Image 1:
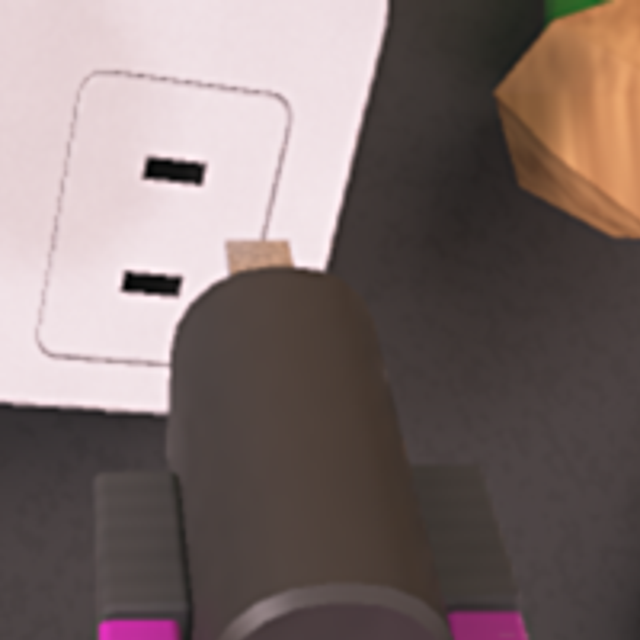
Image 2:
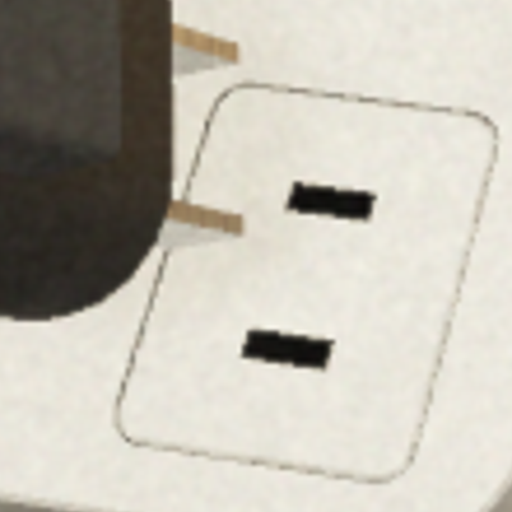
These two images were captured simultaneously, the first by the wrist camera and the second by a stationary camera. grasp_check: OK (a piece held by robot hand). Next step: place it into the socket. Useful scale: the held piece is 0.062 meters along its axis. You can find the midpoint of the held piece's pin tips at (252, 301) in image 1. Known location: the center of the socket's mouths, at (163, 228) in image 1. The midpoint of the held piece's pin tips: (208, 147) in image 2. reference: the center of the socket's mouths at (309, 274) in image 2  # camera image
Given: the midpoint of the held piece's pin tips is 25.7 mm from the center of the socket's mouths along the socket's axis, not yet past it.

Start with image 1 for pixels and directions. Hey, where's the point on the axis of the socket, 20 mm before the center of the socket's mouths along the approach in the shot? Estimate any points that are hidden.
(228, 284)
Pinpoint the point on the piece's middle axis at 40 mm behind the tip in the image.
(294, 553)
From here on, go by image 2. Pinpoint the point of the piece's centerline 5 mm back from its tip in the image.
(166, 136)
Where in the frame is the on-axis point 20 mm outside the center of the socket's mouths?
(229, 178)
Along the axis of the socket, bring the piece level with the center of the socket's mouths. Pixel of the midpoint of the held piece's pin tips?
(313, 273)
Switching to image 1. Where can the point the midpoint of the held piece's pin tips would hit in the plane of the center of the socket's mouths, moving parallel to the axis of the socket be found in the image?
(165, 227)
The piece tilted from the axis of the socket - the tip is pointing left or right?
Right
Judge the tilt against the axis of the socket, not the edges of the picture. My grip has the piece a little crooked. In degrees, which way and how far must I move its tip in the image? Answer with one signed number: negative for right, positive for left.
16°
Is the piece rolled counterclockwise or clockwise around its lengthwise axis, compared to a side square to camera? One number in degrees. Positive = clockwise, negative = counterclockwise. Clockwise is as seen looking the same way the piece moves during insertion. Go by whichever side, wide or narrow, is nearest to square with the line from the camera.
12
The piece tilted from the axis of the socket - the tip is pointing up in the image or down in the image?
Up
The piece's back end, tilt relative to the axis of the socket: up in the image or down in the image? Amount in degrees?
Down, 13 degrees
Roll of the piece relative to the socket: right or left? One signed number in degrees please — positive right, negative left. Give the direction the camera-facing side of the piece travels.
-13
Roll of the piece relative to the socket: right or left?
Left
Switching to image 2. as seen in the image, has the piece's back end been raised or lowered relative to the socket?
it's been lowered.
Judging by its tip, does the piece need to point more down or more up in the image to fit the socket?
down
